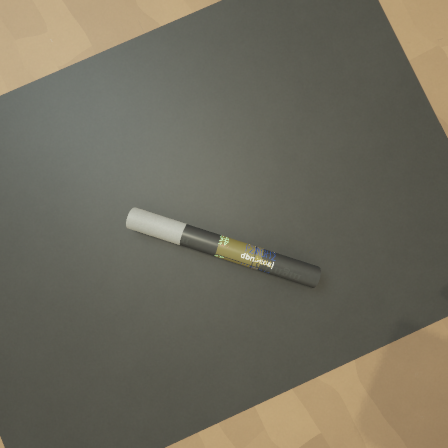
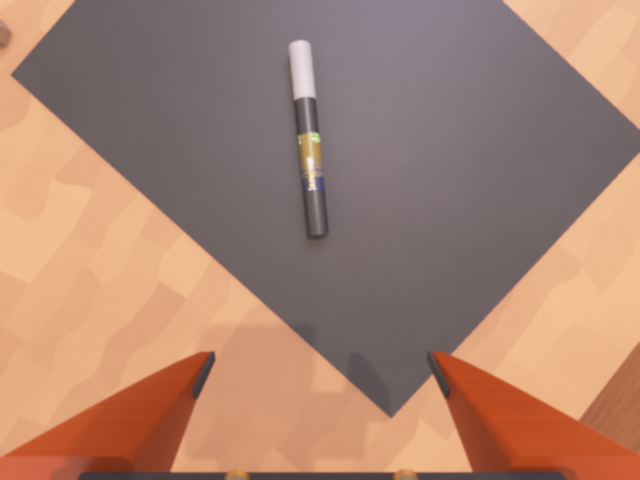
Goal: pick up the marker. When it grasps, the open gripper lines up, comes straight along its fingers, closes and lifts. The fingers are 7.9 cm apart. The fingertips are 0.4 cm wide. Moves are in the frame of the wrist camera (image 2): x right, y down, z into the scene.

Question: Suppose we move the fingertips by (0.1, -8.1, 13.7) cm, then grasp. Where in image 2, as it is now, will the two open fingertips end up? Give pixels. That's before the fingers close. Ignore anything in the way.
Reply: (269, 190) and (373, 190)

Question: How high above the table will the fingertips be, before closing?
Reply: 0.5 cm

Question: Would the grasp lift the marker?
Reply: Yes

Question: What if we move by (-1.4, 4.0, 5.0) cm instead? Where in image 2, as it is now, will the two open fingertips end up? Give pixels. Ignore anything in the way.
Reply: (216, 402) and (369, 402)

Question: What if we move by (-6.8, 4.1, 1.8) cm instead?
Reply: (69, 438) and (254, 438)

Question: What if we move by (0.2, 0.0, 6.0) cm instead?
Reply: (251, 319) and (397, 319)

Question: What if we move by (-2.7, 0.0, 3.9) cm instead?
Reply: (183, 329) and (346, 329)

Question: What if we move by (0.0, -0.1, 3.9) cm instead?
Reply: (238, 327) and (402, 327)

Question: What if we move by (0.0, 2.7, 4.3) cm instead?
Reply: (240, 382) and (400, 382)

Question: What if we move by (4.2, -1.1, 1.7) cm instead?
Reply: (326, 317) and (514, 317)

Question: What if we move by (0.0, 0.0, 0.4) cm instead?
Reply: (218, 351) and (423, 351)
